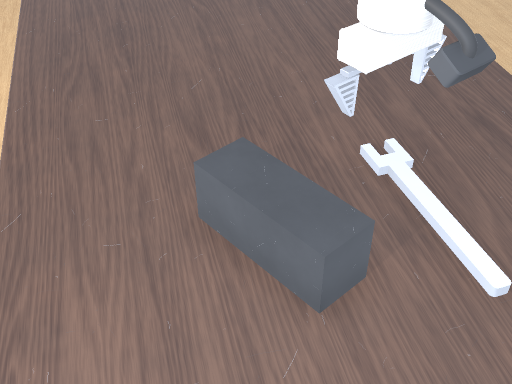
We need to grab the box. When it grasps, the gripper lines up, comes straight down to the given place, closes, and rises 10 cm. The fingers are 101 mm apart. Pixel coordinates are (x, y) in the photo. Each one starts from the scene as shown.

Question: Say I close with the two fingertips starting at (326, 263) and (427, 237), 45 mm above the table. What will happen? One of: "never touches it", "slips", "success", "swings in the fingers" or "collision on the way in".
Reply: collision on the way in

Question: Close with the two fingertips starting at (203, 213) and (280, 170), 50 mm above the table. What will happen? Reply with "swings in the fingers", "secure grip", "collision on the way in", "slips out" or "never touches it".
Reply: secure grip

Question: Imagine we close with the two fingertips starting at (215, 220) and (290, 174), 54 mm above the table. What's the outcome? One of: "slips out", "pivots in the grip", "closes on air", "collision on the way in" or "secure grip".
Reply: secure grip
